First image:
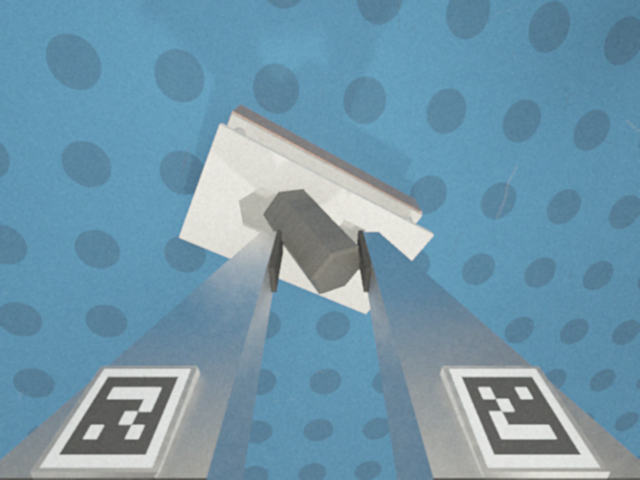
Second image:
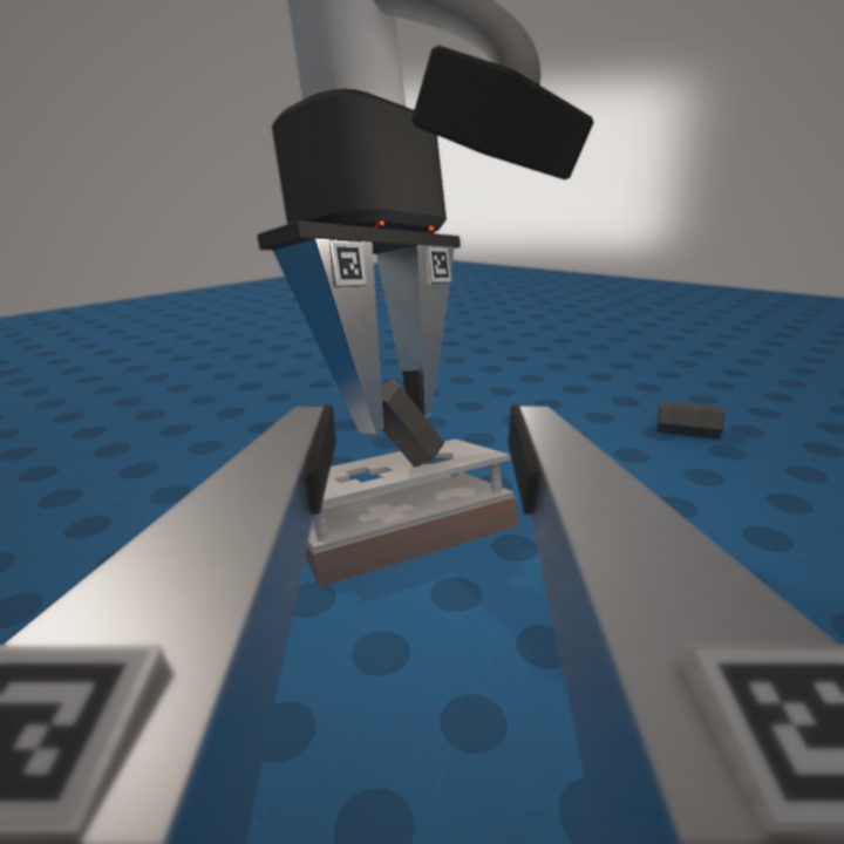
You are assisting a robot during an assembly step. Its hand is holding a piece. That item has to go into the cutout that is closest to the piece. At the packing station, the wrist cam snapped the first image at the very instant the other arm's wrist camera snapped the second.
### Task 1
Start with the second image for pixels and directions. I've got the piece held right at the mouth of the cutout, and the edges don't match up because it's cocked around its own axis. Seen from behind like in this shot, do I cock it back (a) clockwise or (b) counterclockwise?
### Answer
a
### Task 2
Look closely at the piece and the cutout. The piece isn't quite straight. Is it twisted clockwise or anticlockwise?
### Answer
anticlockwise
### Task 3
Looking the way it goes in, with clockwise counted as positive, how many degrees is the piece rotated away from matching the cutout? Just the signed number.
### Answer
-18
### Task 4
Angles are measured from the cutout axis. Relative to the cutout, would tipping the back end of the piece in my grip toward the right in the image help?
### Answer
Yes
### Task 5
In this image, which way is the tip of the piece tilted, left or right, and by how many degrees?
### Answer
Right, 28 degrees
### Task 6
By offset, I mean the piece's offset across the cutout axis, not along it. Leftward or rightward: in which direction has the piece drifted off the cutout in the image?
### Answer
Leftward
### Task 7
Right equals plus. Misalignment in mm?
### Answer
-2 mm
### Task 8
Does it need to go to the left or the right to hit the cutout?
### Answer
right
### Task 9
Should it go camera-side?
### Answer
No.
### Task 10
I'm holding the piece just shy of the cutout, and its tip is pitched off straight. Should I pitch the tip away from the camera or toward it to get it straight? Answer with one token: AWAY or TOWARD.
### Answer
TOWARD
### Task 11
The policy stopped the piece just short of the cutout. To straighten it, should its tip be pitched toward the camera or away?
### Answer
Its tip should be pitched toward the camera.
